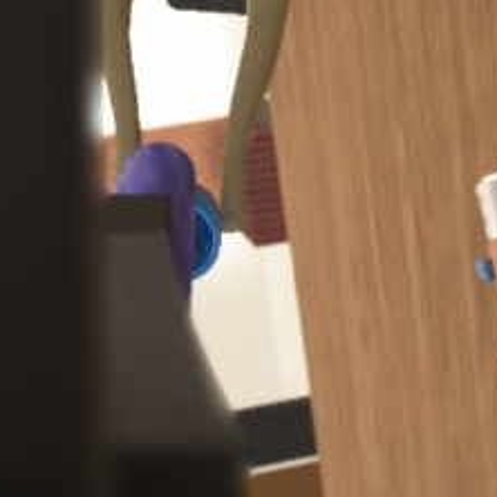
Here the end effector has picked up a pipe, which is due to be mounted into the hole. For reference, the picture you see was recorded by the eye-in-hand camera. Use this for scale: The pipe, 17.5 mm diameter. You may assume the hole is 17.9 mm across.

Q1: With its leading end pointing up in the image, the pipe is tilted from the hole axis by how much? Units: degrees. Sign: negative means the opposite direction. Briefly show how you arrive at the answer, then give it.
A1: Leading end at (159, 177)
10 mm back along its center line: (157, 186)
If it were straight, that would be at (157, 186)
The difference has a component of 0.0 px up in the image
At about 4.29 px/mm, that's 0.0 / 4.29 = 0.0 mm
Its tail end leans asin(0.0 / 10) = 0° that way
Answer: 0
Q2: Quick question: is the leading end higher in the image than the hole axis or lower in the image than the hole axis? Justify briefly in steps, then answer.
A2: Leading end at (159, 177), hole at (176, 241)
Gap along the axis ≈ 3.7 mm
Pushed straight in, it lands at (160, 174)
Its miss has a component of 66.5 px up in the image
Scale that way ≈ 3.97 px/mm
Offset = 66.5 / 3.97 = 16.8 mm
Answer: Higher
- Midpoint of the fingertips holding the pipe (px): (126, 308)
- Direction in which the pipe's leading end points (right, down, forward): [0.00, -0.20, 0.98]
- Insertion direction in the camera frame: [0.00, -0.20, 0.98]
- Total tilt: 0 degrees
